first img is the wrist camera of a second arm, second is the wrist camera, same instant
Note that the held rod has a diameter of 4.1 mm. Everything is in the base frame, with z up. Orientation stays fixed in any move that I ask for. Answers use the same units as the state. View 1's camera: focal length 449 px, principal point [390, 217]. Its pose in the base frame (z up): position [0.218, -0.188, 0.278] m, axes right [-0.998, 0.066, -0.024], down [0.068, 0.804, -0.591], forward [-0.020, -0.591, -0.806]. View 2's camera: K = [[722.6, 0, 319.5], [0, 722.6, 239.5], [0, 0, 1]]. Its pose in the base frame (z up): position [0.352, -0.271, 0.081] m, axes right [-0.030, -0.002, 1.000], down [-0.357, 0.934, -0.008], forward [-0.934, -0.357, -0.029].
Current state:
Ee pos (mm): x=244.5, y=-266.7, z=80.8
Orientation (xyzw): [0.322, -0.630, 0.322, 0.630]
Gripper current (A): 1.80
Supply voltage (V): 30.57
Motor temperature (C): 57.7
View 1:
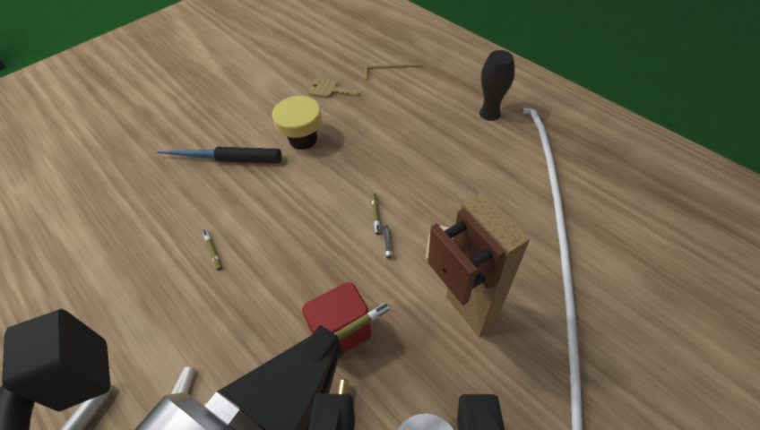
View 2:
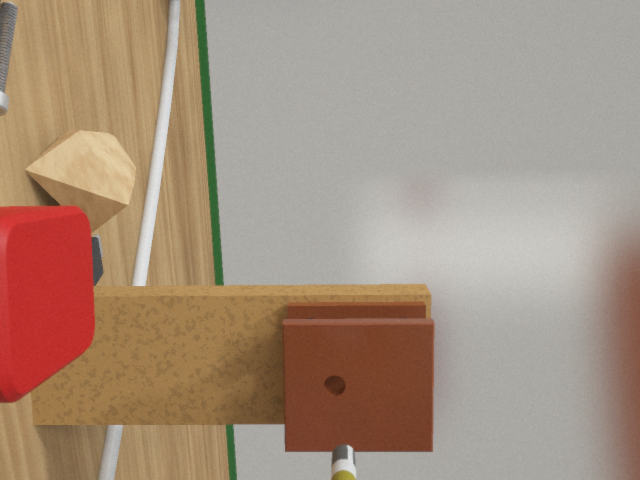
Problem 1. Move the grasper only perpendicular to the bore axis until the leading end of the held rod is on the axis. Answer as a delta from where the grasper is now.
x=0.2, y=-0.4, z=-1.8
